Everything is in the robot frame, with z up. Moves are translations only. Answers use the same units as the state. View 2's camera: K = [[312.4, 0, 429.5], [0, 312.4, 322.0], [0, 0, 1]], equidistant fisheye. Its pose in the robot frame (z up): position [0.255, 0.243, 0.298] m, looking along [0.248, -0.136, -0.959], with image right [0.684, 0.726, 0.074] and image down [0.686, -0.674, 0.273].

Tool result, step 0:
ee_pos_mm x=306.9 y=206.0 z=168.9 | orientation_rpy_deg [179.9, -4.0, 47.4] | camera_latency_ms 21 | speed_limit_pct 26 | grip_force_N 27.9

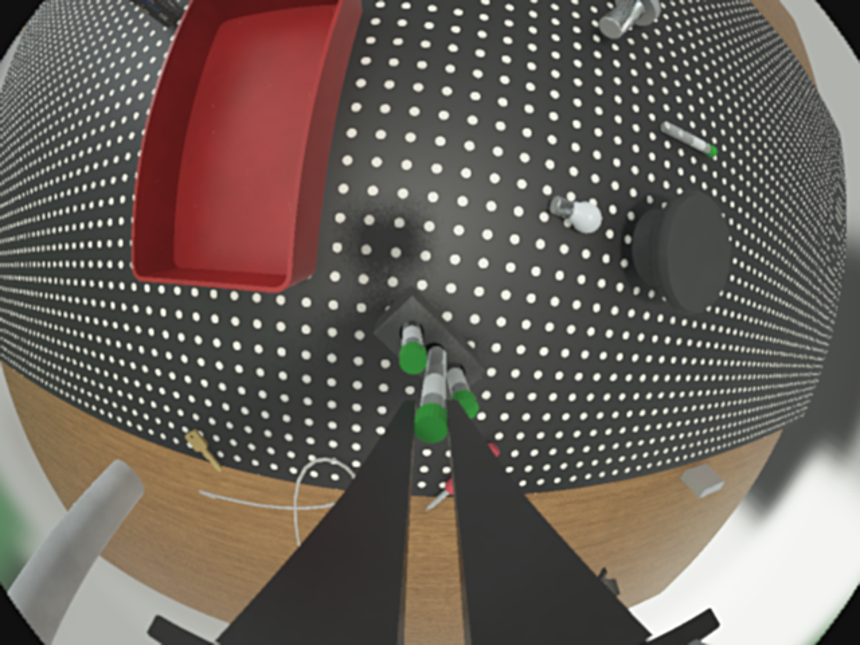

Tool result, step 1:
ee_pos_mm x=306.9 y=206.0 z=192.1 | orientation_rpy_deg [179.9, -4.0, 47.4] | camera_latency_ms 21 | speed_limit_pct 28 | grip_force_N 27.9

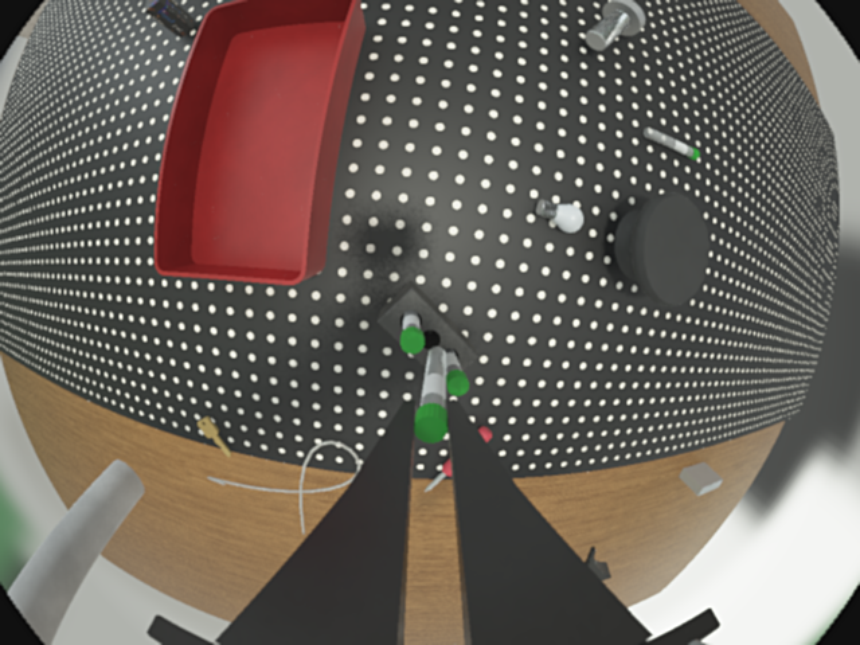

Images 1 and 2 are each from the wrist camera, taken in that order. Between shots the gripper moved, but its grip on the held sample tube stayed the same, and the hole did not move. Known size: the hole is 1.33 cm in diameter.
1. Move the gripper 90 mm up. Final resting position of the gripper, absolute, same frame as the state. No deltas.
x=306.9 y=206.0 z=282.1

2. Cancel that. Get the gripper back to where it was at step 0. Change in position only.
x=0.0 y=0.0 z=-23.2
